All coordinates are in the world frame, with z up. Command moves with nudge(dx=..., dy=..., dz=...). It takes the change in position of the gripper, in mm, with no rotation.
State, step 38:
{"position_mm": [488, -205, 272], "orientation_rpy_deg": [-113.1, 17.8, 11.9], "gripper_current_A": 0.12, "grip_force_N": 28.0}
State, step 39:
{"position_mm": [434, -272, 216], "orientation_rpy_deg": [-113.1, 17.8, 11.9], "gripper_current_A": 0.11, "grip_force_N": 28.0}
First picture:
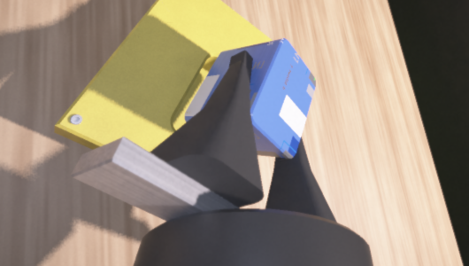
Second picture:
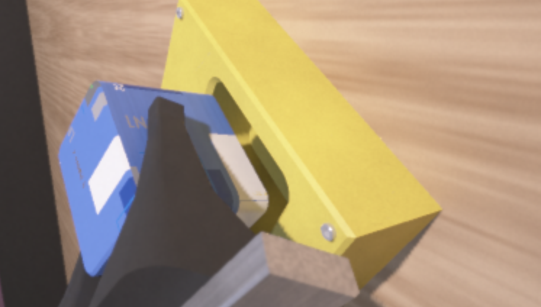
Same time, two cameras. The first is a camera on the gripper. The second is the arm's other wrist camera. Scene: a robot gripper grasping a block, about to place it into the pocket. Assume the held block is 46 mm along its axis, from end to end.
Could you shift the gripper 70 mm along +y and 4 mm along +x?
nudge(dx=4, dy=70, dz=0)

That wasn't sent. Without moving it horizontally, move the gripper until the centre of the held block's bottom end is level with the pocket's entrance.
nudge(dx=0, dy=0, dz=-8)
